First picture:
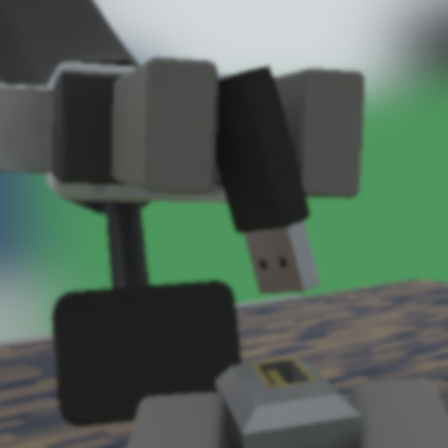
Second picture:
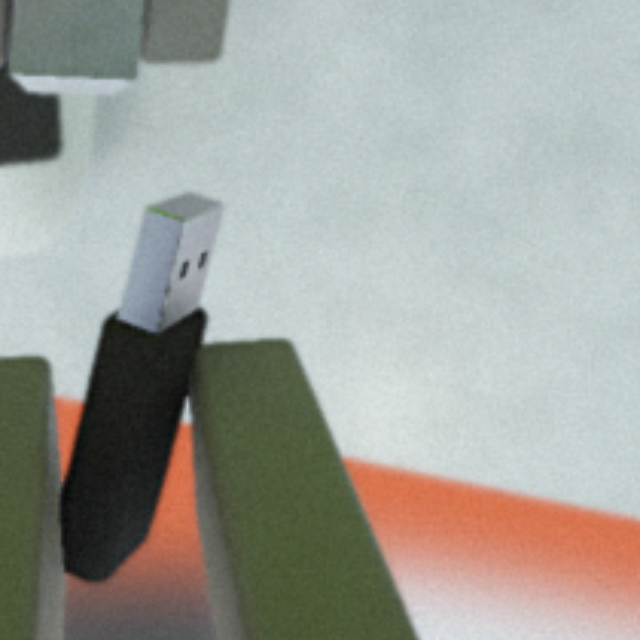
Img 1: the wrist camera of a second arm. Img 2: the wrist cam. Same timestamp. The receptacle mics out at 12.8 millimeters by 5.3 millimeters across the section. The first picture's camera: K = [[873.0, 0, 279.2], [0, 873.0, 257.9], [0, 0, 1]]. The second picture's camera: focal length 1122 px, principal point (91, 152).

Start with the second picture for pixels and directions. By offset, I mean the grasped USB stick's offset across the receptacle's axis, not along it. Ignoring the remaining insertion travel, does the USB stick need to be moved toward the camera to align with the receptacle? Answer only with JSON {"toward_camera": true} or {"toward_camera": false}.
{"toward_camera": false}
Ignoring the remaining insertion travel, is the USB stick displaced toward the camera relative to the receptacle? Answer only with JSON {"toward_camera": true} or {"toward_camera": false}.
{"toward_camera": true}
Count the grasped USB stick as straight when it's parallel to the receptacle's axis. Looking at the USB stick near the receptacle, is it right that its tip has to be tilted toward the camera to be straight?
Yes
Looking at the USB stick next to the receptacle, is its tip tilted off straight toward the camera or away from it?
Its tip is tilted off away from the camera.
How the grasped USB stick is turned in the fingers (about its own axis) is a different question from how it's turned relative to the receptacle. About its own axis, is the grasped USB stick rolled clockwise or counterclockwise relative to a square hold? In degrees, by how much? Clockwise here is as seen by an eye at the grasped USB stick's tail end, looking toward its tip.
27° counterclockwise
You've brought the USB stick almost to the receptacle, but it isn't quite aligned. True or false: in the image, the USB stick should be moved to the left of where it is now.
True
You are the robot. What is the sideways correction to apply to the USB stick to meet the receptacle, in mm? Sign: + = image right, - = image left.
-13.6 mm
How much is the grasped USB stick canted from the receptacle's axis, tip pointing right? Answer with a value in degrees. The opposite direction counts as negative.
+9
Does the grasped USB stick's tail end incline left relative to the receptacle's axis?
Yes
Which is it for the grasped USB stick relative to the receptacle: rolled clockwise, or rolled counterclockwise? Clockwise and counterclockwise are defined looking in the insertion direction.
Counterclockwise
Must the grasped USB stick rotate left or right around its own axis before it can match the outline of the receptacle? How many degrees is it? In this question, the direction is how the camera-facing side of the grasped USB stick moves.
32° right
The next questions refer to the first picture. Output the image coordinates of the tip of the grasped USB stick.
(289, 289)
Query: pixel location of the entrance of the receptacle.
(282, 372)
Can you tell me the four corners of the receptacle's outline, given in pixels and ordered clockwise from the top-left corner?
(256, 364), (291, 359), (311, 380), (273, 386)
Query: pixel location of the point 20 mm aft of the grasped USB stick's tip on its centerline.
(261, 182)
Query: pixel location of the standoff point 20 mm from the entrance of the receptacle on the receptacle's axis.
(268, 232)
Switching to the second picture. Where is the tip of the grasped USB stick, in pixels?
(187, 204)
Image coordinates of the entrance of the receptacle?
(75, 82)
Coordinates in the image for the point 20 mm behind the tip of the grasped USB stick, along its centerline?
(141, 385)
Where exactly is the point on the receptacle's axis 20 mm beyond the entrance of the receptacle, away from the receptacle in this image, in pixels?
(66, 231)
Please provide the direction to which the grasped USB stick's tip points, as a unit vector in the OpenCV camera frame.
[0.22, -0.95, -0.21]
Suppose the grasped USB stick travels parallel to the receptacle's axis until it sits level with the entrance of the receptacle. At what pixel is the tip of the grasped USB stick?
(191, 149)
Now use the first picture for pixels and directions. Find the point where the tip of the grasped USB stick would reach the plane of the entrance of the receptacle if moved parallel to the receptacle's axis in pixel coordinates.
(292, 320)
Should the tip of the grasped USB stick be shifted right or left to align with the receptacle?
Left
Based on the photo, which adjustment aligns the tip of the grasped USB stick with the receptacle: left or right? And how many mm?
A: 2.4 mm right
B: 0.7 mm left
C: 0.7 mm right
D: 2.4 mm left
D
